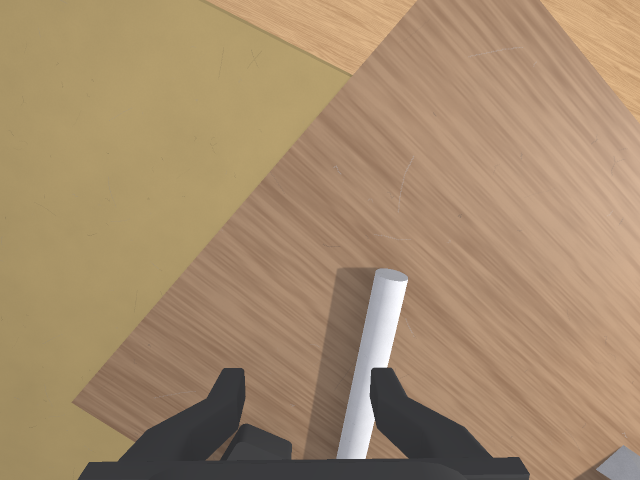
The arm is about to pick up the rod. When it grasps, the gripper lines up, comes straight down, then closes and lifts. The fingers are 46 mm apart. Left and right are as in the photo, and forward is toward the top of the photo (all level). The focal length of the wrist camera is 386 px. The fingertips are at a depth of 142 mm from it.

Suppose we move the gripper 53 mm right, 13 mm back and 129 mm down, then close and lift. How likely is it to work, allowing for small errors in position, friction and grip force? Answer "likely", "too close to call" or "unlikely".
likely

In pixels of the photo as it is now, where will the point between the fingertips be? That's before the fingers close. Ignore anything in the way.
(384, 279)

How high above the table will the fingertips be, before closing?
10 mm
